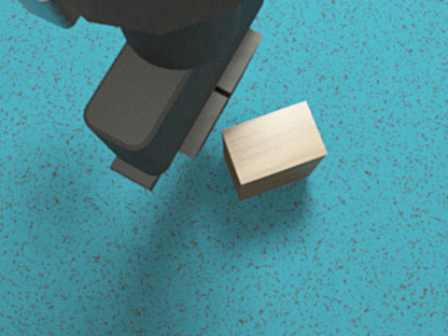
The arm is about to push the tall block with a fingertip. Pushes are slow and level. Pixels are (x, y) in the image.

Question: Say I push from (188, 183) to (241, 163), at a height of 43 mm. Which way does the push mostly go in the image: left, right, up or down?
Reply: right

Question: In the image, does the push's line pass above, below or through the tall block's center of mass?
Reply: Through it

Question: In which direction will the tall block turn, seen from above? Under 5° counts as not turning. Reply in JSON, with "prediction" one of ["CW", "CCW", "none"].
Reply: {"prediction": "none"}
